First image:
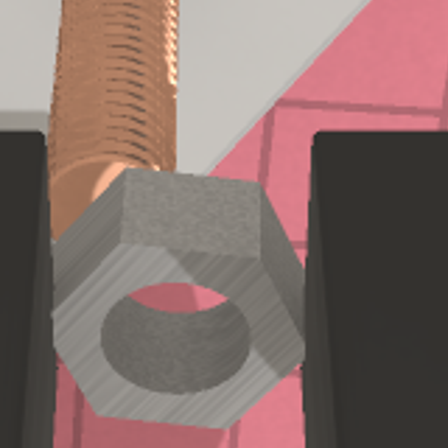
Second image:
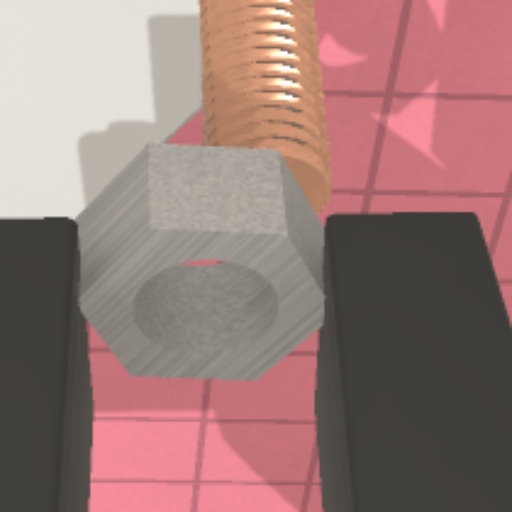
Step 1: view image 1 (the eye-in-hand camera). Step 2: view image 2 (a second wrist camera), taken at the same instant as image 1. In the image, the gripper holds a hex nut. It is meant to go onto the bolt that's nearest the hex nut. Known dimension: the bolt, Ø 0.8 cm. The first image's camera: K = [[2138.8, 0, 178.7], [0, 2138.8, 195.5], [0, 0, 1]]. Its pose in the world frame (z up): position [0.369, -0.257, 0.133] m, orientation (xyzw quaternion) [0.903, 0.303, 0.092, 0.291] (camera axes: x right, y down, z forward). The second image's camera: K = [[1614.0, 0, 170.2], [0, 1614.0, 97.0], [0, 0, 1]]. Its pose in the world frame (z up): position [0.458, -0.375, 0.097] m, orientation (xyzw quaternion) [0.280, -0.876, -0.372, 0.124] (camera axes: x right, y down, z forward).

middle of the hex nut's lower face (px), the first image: (179, 258)
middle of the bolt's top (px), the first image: (107, 212)
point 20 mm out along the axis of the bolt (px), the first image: (92, 447)
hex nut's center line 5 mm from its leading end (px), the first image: (176, 317)
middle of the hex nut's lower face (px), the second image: (200, 219)
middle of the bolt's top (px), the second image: (268, 194)
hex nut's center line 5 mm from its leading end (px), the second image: (204, 284)
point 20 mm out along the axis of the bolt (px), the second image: (288, 485)
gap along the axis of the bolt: 3 mm
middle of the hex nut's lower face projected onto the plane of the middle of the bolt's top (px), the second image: (199, 183)
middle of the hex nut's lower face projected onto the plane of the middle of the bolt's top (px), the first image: (179, 229)

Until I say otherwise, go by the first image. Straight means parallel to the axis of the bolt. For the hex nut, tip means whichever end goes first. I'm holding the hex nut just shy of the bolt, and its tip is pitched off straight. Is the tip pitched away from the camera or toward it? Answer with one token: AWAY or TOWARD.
TOWARD

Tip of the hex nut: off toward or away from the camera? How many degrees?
Toward, 3°

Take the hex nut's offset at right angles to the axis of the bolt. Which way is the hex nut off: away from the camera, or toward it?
away

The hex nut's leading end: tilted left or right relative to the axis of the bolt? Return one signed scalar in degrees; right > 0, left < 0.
1

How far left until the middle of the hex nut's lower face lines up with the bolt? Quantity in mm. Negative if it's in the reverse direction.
4

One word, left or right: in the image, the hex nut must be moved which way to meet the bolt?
left
